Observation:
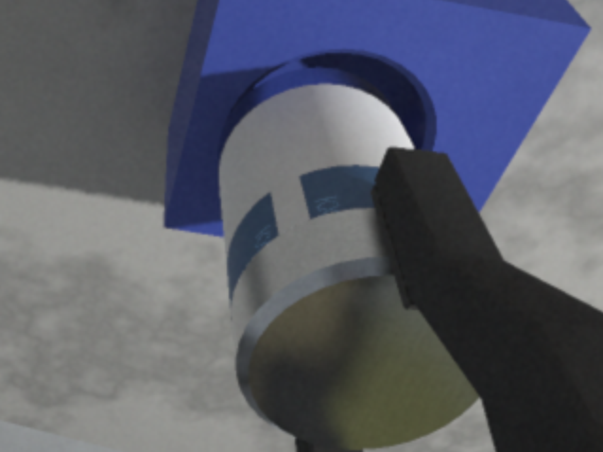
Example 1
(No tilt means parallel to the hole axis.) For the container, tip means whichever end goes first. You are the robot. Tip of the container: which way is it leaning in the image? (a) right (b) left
b
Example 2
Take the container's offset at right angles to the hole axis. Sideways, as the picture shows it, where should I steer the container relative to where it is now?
Further right
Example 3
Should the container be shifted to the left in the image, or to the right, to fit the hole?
It should be shifted to the right.
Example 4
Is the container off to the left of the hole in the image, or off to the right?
It's off to the left.
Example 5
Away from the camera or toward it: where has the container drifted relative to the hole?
Toward it
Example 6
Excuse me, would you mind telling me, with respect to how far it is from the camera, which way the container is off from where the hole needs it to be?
Too near the camera
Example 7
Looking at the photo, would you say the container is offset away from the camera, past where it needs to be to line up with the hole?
No
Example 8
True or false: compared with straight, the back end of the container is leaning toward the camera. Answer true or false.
true
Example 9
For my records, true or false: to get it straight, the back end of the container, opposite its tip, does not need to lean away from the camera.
False
